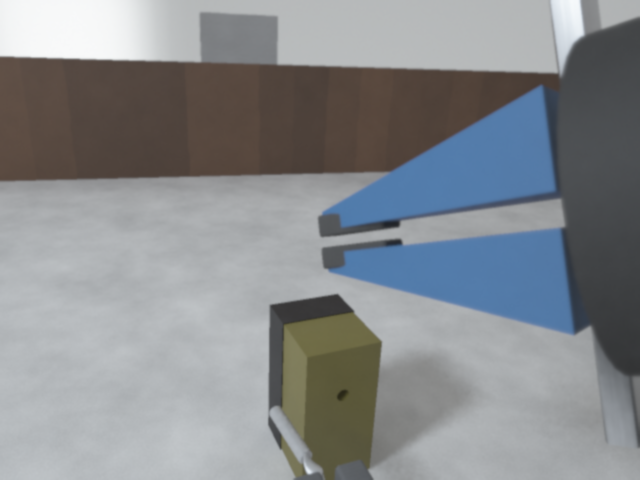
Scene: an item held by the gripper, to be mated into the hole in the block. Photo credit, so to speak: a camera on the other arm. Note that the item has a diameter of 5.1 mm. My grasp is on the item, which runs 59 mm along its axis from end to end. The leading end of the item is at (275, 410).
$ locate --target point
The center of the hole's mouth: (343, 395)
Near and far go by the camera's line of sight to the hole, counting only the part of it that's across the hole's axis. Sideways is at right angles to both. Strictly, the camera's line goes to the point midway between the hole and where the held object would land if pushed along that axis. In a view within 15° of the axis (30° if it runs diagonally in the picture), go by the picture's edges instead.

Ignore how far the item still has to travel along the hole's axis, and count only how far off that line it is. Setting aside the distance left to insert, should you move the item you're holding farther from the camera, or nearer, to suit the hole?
Farther
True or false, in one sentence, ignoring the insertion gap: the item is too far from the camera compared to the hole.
False, it is not too far from the camera.
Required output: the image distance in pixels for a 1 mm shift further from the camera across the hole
1.7
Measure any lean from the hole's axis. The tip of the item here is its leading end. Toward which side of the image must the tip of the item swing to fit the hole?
Right
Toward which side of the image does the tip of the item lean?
Left
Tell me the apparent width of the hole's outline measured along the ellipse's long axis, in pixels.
14 px
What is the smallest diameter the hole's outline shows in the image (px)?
10 px
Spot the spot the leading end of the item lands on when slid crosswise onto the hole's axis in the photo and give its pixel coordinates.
(354, 410)
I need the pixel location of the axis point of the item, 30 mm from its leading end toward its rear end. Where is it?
(310, 465)
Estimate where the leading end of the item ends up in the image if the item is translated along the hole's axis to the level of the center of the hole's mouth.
(266, 394)
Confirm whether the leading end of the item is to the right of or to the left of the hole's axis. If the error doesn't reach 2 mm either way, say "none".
Left
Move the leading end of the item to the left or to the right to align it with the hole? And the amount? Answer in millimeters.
Right, 26.2 mm
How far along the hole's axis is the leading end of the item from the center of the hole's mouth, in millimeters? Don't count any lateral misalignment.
10.6 mm
